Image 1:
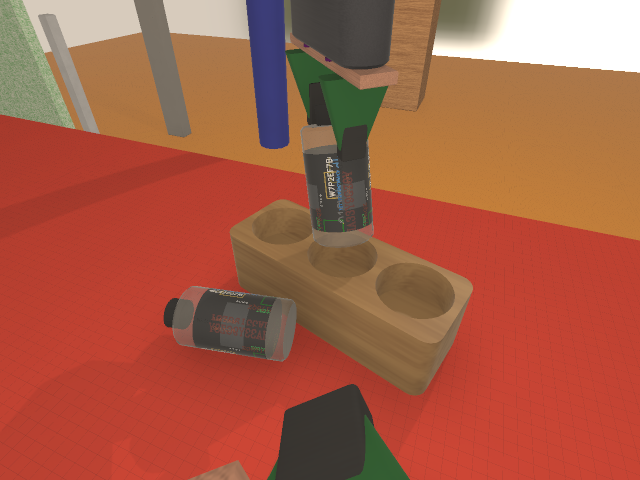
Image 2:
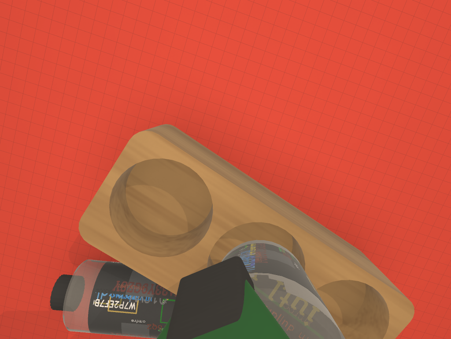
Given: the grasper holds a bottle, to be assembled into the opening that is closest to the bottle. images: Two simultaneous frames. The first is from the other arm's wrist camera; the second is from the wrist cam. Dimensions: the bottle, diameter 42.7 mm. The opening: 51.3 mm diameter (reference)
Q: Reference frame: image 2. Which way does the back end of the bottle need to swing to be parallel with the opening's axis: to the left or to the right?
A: Right

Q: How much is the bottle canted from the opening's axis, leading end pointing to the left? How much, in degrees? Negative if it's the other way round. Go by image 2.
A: -4

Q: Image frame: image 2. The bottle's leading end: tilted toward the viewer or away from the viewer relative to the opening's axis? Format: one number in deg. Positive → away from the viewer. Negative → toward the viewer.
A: 18

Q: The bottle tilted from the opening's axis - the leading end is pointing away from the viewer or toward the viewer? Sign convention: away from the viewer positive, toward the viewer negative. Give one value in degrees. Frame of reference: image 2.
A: 18
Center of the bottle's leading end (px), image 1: (343, 237)
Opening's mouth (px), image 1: (342, 253)
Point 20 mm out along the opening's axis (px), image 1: (343, 231)
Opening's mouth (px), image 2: (256, 268)
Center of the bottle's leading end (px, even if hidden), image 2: (260, 285)
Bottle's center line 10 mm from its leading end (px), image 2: (260, 292)
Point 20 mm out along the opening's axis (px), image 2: (261, 291)
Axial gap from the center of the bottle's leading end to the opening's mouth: 15.1 mm
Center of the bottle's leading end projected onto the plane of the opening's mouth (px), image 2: (256, 268)
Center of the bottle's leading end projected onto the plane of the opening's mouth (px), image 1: (342, 253)

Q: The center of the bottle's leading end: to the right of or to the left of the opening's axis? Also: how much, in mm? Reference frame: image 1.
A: 0.1 mm right

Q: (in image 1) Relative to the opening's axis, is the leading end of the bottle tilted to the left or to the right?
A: Right
